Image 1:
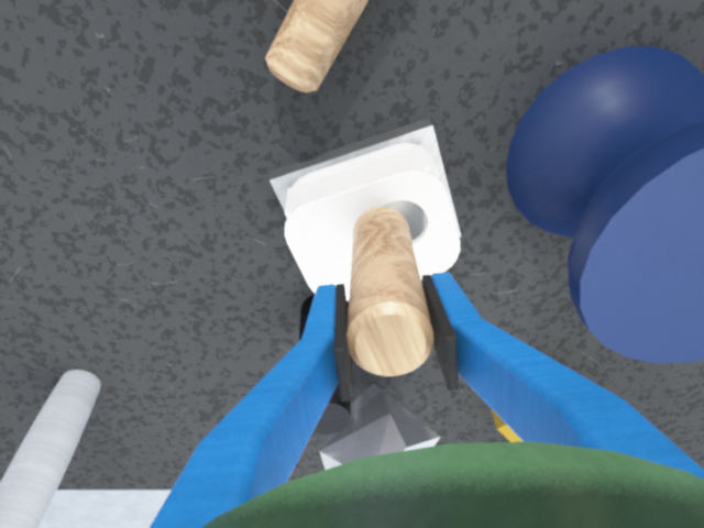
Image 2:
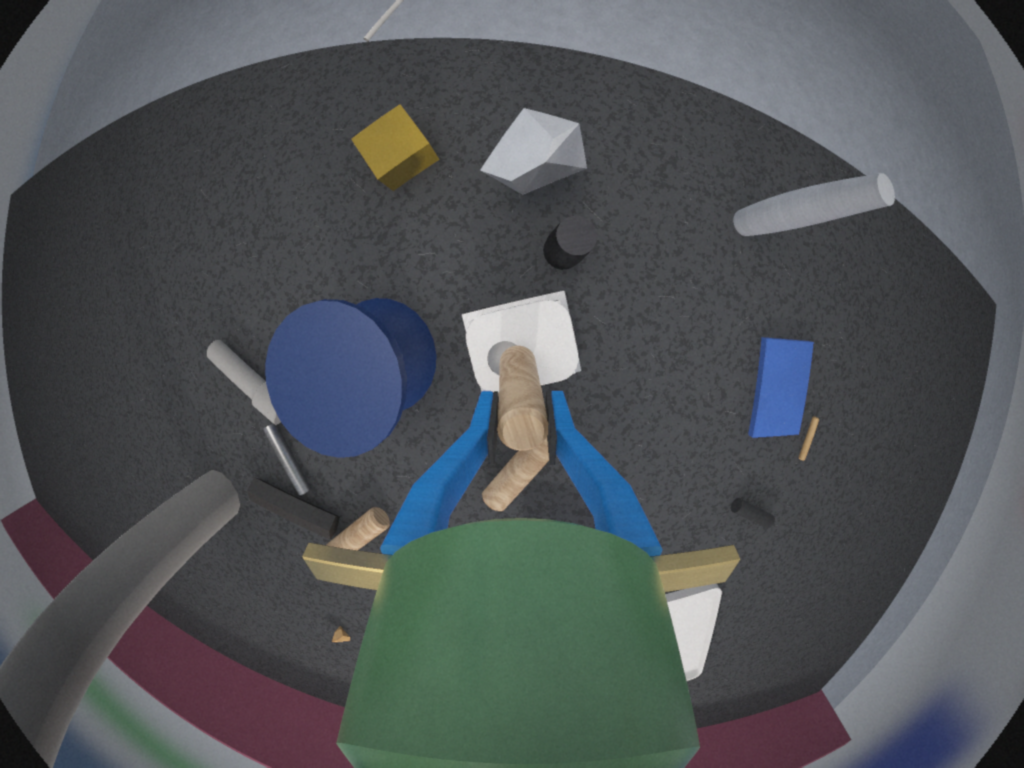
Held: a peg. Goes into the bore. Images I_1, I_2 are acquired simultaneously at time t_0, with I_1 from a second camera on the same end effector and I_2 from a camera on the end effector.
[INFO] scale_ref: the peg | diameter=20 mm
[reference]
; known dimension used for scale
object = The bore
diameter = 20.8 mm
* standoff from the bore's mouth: 3.9 mm
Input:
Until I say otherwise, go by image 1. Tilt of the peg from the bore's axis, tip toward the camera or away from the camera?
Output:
away
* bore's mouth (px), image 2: (505, 358)
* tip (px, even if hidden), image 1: (380, 231)
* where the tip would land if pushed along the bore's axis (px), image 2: (517, 359)
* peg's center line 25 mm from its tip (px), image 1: (383, 259)
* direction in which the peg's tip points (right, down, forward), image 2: [-0.02, -0.43, 0.90]
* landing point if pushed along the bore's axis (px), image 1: (379, 226)
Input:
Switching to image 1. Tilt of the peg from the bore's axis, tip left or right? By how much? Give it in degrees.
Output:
1° right
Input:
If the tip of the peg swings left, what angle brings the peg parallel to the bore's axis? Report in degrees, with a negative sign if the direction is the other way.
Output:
1
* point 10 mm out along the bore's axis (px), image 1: (403, 240)
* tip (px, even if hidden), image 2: (517, 361)
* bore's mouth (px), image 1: (399, 225)
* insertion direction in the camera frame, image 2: [0.02, -0.23, 0.97]
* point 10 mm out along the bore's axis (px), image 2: (504, 362)
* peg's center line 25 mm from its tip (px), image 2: (519, 379)
